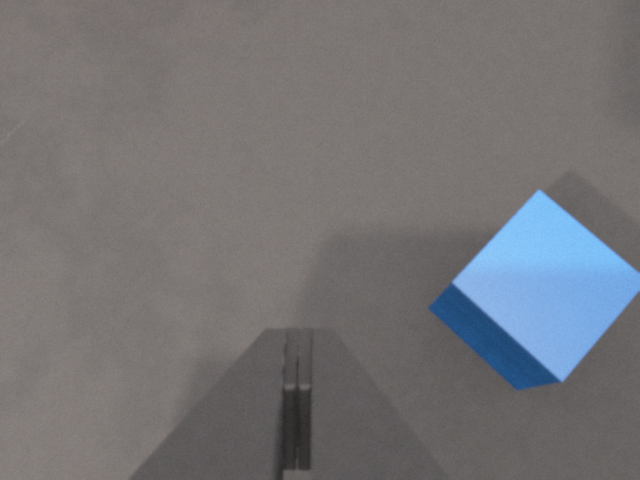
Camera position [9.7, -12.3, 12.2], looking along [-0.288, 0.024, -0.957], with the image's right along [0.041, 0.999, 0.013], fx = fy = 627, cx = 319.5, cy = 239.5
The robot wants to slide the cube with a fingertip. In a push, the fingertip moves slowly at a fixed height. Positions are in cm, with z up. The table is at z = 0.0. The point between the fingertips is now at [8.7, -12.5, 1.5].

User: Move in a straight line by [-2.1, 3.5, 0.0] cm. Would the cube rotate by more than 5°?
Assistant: Yes.

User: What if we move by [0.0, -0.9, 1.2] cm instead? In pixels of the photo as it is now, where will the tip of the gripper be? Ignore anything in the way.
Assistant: [235, 359]

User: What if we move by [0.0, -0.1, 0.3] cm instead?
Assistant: [296, 364]
